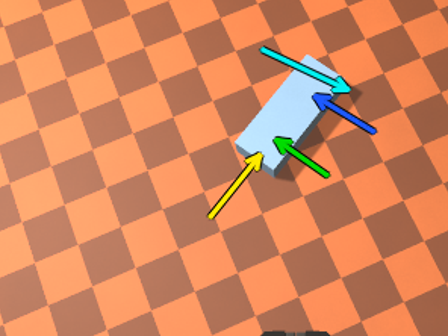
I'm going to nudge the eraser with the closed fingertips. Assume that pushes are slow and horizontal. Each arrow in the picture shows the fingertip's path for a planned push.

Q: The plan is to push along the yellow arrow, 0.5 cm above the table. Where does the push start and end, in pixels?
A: From [210, 216] to [259, 155]

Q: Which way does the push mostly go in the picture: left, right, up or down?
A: up

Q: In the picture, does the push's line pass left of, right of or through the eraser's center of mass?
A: Through it

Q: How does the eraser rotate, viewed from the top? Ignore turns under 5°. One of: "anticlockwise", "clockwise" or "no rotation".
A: no rotation
